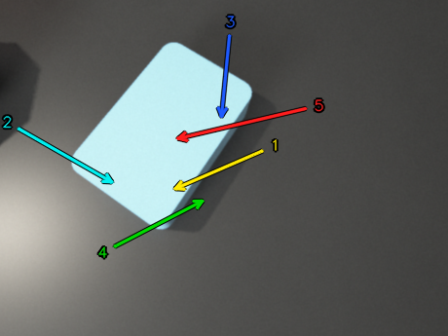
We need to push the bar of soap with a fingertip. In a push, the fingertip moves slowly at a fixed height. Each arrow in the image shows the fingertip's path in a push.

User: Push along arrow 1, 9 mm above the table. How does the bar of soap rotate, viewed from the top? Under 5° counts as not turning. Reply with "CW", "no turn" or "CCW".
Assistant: CW
